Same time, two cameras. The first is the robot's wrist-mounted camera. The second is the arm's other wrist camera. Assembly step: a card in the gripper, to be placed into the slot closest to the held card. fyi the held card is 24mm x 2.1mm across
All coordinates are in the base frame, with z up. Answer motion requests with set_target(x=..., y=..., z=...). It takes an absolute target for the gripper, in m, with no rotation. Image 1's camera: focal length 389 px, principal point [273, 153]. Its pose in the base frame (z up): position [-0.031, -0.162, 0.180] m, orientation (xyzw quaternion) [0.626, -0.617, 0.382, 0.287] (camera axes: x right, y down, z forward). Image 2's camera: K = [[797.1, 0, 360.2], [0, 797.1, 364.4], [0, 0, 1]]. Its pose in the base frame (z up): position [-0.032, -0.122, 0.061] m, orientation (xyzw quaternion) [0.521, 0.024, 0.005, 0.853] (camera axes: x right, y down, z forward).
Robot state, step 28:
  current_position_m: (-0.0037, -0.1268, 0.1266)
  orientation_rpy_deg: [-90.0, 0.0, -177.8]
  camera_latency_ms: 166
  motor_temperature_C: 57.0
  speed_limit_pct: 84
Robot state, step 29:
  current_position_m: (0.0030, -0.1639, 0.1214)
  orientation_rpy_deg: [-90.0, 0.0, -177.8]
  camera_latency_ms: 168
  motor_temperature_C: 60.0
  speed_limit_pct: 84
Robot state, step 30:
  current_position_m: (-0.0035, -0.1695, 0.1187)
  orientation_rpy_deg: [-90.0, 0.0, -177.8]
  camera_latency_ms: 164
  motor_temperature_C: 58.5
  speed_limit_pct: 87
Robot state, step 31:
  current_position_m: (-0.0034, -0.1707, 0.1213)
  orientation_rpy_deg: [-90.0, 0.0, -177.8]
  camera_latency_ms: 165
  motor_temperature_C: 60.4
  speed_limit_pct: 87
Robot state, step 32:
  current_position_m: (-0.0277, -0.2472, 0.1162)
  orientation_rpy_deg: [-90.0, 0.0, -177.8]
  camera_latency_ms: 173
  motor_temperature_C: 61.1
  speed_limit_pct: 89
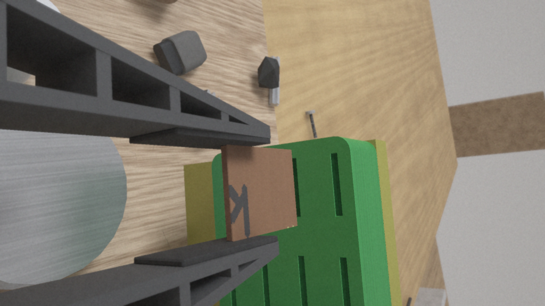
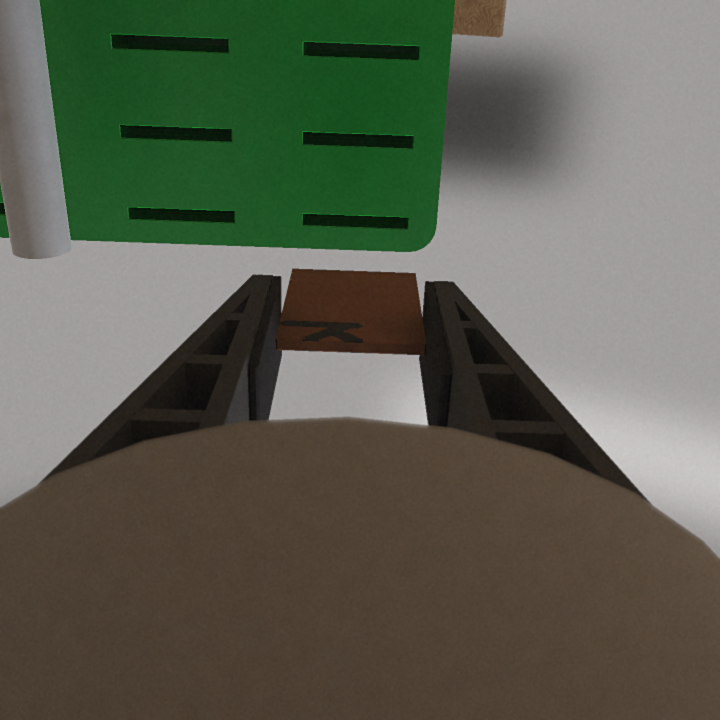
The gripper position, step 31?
(-0.0034, -0.1707, 0.1213)
